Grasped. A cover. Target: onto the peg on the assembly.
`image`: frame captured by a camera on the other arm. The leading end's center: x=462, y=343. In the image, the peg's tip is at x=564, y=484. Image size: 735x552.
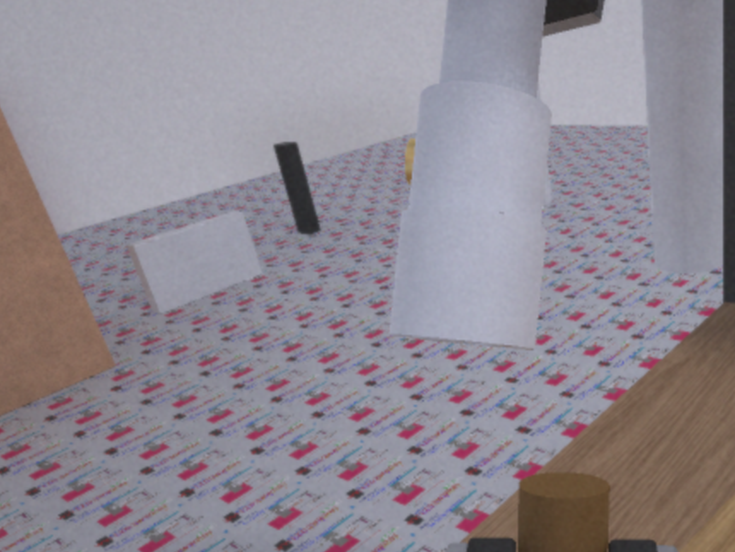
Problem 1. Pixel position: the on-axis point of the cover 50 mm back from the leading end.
x=490, y=64
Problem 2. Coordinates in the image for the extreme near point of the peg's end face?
x=567, y=498
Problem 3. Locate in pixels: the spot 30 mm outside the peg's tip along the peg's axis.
x=568, y=297
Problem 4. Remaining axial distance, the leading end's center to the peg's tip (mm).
21 mm
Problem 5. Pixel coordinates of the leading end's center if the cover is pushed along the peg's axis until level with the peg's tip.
x=462, y=459
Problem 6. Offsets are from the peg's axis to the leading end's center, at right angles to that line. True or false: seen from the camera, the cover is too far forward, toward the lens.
False
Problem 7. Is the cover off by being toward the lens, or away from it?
Away from the lens, 16 mm.
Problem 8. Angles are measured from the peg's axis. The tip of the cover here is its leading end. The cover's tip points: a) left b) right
a
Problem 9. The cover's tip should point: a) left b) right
b
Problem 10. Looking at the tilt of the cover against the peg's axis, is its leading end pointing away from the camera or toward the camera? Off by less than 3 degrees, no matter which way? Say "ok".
toward
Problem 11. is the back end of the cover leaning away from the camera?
yes
